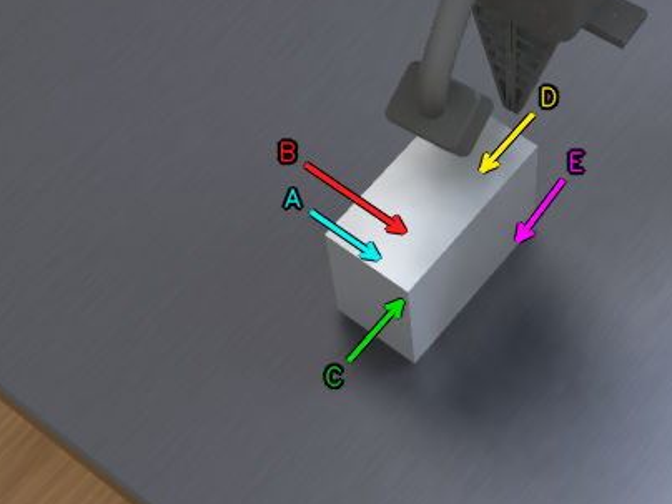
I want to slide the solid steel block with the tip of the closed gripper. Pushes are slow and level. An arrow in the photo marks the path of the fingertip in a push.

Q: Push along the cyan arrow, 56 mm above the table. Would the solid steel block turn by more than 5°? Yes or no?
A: Yes
